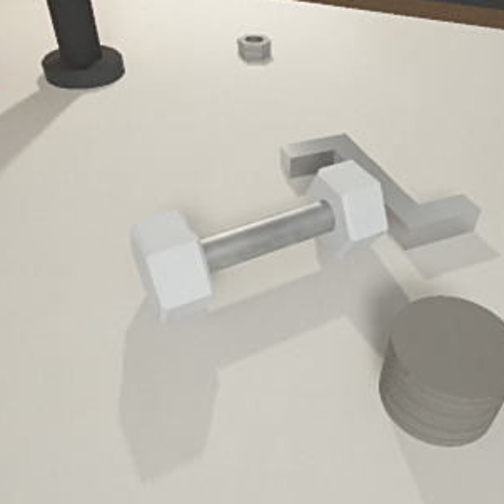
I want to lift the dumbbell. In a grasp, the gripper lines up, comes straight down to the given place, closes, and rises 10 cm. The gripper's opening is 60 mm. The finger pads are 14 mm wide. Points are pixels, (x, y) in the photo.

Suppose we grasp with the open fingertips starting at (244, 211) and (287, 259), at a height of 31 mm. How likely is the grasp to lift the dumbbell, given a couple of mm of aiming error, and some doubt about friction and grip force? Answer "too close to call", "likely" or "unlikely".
too close to call
